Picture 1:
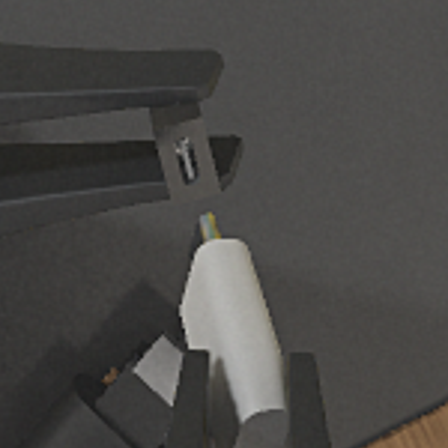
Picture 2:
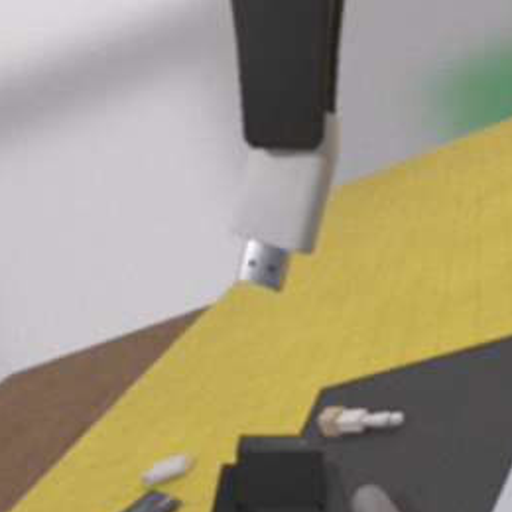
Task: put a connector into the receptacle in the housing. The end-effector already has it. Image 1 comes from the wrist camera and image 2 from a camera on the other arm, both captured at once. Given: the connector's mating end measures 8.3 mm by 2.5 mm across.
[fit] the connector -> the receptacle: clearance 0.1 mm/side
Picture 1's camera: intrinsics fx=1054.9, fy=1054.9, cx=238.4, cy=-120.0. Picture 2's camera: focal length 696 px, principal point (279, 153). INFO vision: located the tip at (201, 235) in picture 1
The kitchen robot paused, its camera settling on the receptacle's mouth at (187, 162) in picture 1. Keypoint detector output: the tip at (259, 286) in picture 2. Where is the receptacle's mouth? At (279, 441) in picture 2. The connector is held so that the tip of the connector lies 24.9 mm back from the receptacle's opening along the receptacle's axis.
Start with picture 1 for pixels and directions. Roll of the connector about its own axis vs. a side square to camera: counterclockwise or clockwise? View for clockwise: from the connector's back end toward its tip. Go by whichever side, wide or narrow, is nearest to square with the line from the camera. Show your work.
Across its tip, its midline runs from (192, 235) to (210, 235)
Square to the camera, that would run from (192, 238) to (210, 232)
So it's rolled about 22° clockwise
So: clockwise
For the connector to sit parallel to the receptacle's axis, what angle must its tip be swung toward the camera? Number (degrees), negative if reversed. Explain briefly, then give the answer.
If it were straight, the connector would be seen about 34° from end-on
It's seen about 49° from end-on
Its back end leans 49 - 34 = 15° away from the camera, so its tip points toward the camera
So: -15
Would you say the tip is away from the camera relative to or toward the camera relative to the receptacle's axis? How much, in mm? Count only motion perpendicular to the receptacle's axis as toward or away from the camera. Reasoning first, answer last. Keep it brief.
Picture 1: tip at (201, 235), receptacle at (187, 162)
Picture 2: tip at (259, 286), receptacle at (279, 441)
Let g be the gap along the axis, d the offset away from picture 1's camera, and s the offset to the right in picture 1
s ≈ -0.2 mm
In picture 1 it looks 9.6 mm out along the axis: 0.5 g + 0.86 d = 9.6
In picture 2 it looks 23.6 mm out along the axis: 0.95 g - 0.01 d + 0.32 s = 23.6
Solving: g = 24.9 mm, d = -3.3 mm
So: toward, 3.3 mm
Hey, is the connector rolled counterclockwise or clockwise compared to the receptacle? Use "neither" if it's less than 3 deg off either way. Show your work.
Across its tip, its midline runs from (192, 235) to (210, 235)
Matched to the receptacle, that would run from (192, 238) to (210, 232)
So it's rolled about 22° clockwise
So: clockwise
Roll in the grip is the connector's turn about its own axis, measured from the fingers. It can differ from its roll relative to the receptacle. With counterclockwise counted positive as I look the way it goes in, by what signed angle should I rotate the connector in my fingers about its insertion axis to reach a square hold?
12°
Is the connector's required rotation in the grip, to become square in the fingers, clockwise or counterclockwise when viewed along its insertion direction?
Counterclockwise
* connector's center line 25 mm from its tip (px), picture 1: (247, 404)
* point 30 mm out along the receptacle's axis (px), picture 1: (212, 280)
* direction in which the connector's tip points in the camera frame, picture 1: [-0.24, -0.48, 0.85]
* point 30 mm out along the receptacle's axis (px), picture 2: (279, 254)
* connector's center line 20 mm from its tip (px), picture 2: (290, 168)
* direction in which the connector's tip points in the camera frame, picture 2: [-0.26, 0.96, -0.10]
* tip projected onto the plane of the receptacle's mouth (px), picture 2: (258, 441)
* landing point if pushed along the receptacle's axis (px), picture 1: (182, 143)
